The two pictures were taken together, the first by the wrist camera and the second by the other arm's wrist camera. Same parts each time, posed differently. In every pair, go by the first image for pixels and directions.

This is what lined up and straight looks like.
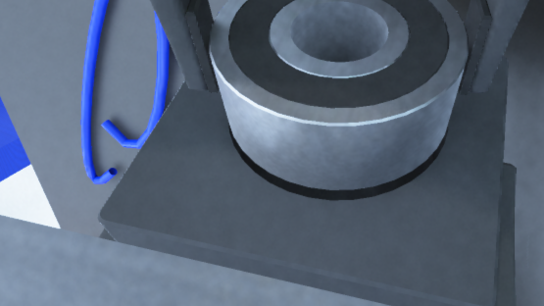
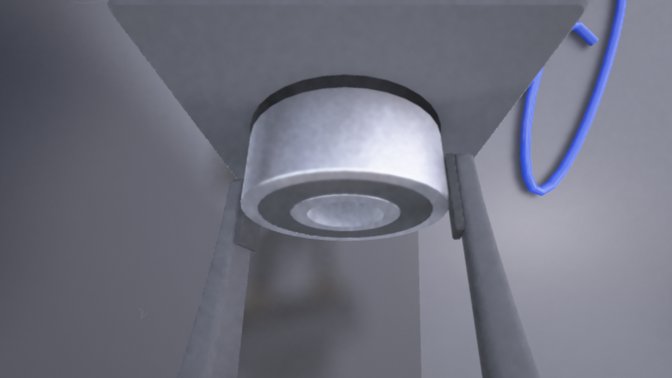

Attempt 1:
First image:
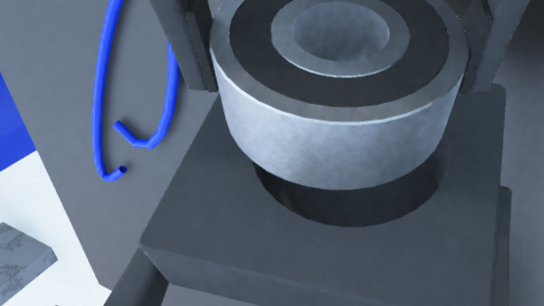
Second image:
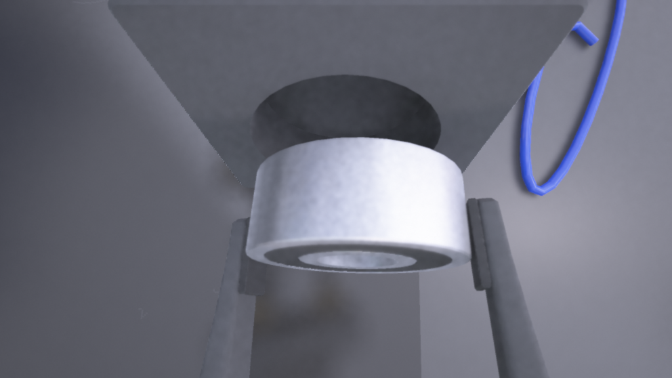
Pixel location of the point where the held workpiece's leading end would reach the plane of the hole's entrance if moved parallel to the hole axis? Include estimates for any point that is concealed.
(337, 141)

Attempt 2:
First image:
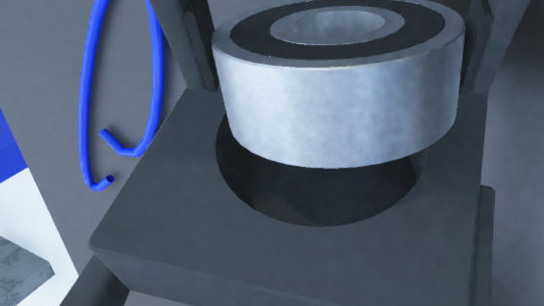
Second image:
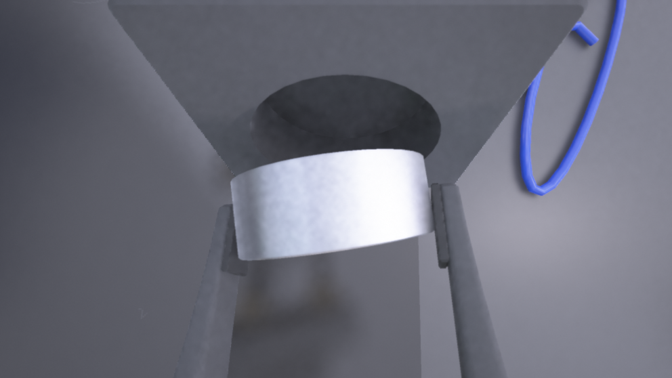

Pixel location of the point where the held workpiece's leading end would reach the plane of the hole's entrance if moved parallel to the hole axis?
(341, 135)
